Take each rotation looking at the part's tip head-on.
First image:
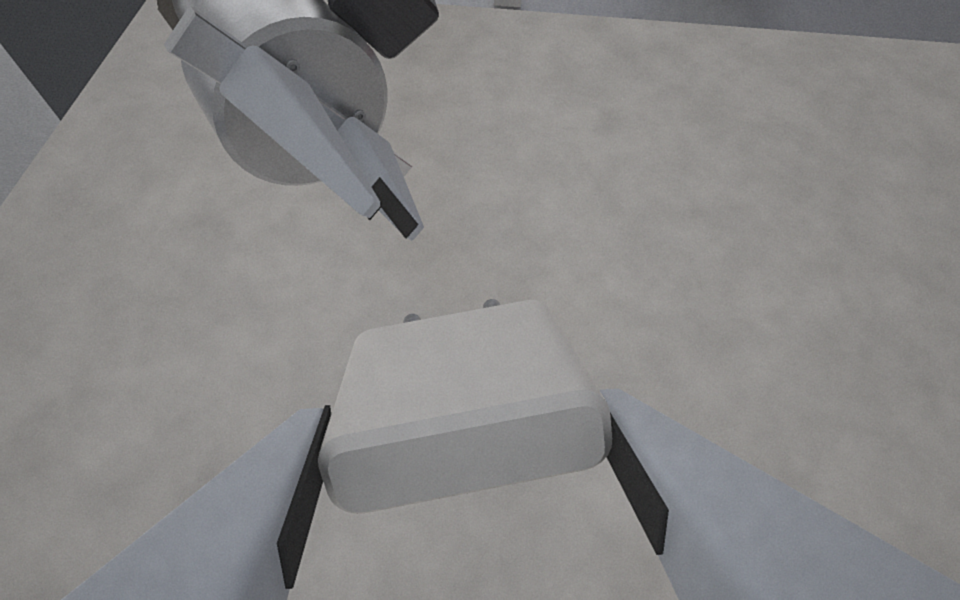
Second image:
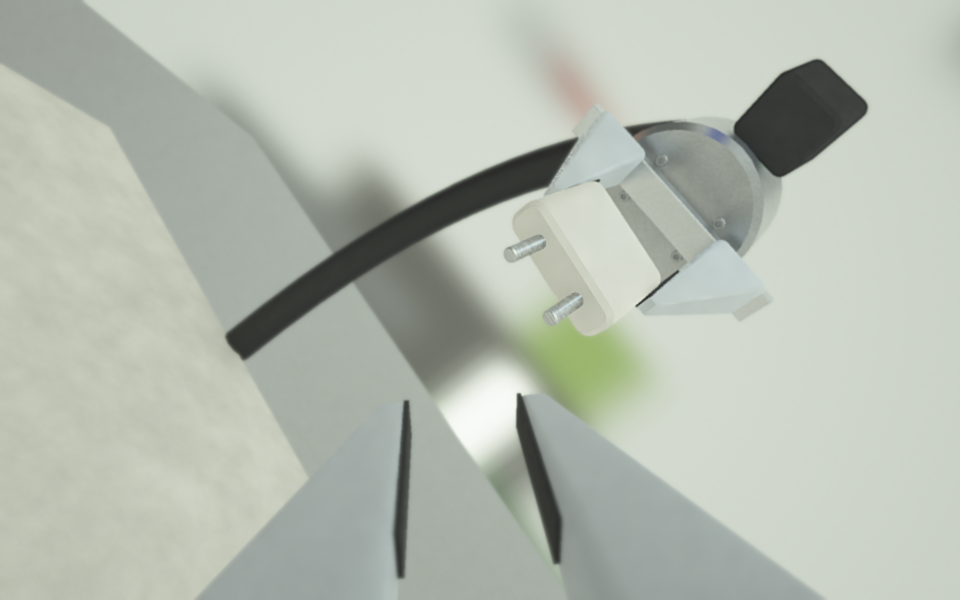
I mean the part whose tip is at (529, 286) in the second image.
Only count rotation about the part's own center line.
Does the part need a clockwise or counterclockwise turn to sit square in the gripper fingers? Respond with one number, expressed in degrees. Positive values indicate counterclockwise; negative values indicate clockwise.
8.1

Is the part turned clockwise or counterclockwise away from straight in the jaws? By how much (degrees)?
clockwise, 8.1°
